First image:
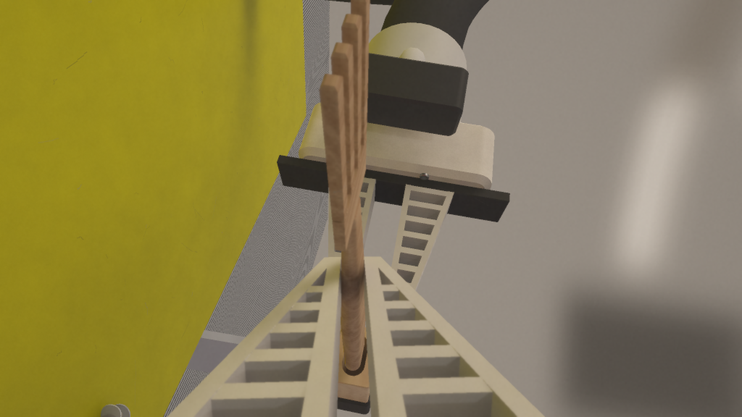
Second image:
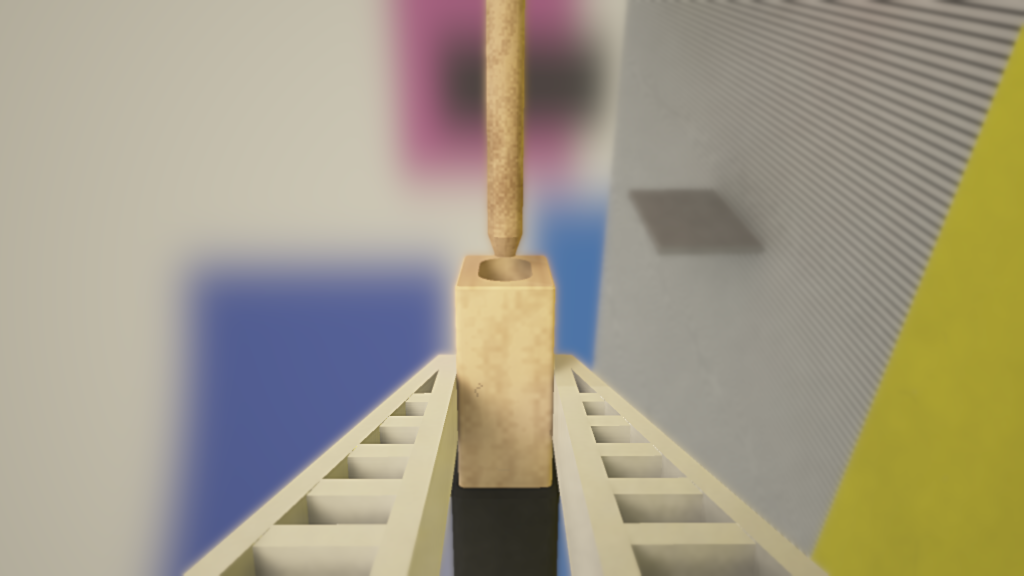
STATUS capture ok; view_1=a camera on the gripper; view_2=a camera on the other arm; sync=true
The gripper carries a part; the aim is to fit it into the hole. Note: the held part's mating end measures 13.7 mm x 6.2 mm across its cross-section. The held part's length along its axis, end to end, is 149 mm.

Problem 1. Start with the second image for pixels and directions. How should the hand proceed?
It's lined up and straight, so push it straight in.
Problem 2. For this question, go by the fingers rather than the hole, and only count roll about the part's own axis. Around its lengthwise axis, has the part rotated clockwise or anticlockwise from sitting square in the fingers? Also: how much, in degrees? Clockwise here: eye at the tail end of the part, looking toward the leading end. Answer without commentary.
clockwise, 12°
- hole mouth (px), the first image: (355, 354)
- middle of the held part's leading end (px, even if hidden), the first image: (354, 355)
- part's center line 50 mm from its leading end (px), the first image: (353, 314)
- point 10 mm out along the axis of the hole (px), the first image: (355, 348)
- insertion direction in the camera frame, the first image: [-0.03, 0.53, 0.85]
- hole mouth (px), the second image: (505, 268)
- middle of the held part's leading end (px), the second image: (505, 252)
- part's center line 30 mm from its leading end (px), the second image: (505, 72)
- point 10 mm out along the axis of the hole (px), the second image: (505, 212)
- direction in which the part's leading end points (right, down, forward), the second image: [0.00, 0.96, 0.27]
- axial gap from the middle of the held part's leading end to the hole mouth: 2.8 mm
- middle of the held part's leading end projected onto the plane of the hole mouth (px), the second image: (505, 267)
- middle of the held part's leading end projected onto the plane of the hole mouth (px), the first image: (354, 356)
